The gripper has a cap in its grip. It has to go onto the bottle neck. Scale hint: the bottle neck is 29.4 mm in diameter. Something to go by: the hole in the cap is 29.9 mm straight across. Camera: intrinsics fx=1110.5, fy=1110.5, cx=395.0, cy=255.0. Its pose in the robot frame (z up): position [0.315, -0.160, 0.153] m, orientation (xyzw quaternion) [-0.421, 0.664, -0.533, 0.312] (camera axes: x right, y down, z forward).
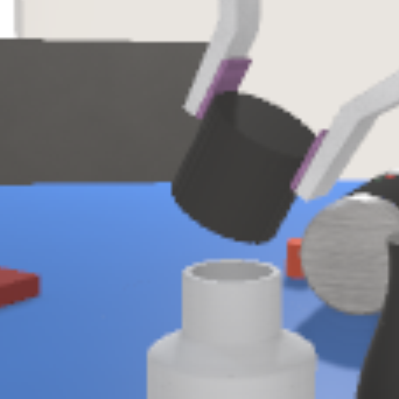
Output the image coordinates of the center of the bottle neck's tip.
(232, 270)

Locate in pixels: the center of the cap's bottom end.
(224, 209)

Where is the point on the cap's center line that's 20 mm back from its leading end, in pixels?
(253, 153)

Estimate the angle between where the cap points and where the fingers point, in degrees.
0

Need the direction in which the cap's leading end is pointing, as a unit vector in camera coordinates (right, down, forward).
[-0.47, 0.78, 0.40]

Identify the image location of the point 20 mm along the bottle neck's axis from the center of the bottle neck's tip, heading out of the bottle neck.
(232, 205)

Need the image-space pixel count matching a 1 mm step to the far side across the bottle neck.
0.8

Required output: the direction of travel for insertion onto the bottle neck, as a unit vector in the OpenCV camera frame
[-0.03, 0.97, 0.24]

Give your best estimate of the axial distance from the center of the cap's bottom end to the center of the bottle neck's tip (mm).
18.8

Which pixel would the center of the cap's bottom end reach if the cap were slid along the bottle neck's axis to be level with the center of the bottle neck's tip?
(224, 271)

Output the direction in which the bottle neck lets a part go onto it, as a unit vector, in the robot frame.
[0.00, 0.00, -1.00]

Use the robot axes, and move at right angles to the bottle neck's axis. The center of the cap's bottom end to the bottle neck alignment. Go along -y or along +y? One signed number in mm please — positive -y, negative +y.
2.1

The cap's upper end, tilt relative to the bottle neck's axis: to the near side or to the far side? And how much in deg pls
17 degrees to the near side

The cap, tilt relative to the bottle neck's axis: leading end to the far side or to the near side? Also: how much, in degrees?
17 degrees to the far side

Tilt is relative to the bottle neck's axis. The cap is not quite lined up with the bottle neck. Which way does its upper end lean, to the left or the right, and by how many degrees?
To the right, 24°

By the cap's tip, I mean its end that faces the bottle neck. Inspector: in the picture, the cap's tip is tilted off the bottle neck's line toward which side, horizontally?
Left

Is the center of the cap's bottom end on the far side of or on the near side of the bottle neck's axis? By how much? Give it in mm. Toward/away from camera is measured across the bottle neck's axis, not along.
Unclear from this view: probably between 11.0 mm to the near side and 7.0 mm to the far side. A closer look or another angle would help.
